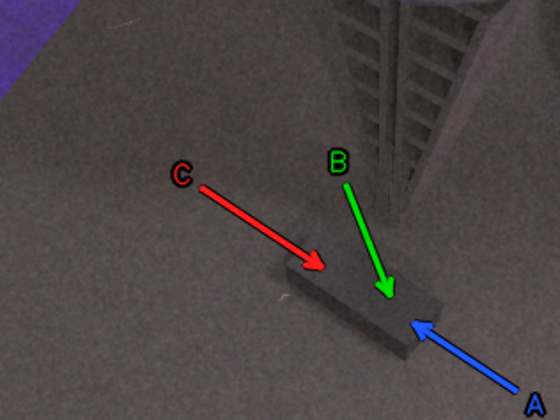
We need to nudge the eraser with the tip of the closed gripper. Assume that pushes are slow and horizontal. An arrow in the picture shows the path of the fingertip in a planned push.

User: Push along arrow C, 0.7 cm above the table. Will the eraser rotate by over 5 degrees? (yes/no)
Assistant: no
